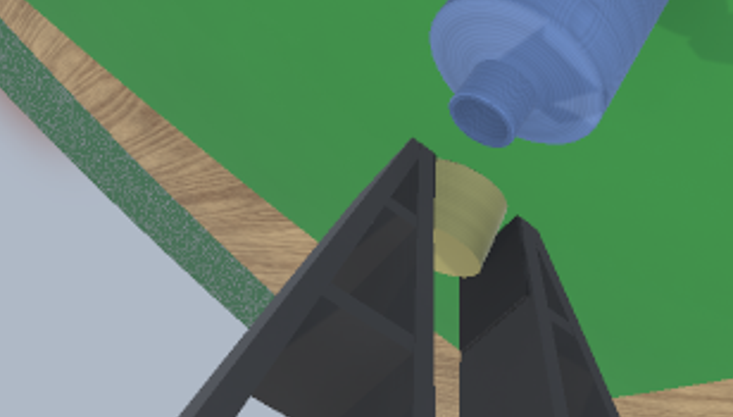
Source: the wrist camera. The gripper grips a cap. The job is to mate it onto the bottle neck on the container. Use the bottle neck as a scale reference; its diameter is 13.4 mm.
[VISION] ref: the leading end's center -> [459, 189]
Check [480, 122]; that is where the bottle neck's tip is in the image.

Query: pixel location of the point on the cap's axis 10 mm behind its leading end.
[438, 234]

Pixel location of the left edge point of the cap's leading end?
[414, 164]

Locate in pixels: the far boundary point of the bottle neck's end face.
[469, 138]

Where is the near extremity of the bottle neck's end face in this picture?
[492, 104]

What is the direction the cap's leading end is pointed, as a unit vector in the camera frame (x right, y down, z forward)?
[0.39, -0.80, 0.45]

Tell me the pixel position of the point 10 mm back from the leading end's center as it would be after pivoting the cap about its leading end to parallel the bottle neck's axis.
[432, 229]

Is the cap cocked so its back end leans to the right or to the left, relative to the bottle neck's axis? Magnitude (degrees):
7 degrees right

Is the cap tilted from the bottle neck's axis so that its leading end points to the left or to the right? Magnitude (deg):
7 degrees left

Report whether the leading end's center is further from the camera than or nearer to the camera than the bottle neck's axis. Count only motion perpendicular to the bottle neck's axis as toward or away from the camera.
Further
